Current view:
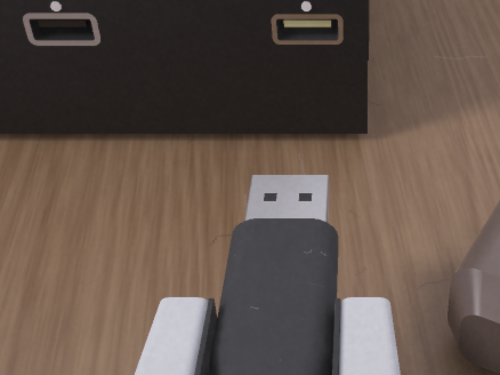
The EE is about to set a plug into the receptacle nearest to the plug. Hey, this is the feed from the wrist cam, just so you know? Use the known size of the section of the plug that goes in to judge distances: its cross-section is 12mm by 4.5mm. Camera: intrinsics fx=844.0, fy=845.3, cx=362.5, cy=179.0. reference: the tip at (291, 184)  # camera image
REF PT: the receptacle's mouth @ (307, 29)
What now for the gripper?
It's lined up and straight, so slide it straight in.
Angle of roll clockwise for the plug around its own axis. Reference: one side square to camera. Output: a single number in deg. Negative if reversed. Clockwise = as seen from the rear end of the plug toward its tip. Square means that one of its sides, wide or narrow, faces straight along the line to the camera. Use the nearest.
-8
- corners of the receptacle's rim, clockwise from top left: (276, 18), (338, 18), (338, 40), (277, 40)
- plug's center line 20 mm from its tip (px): (281, 276)
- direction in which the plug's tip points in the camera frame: [0.00, -0.63, 0.78]
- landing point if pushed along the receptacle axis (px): (307, 28)
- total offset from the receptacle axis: 0.2 mm
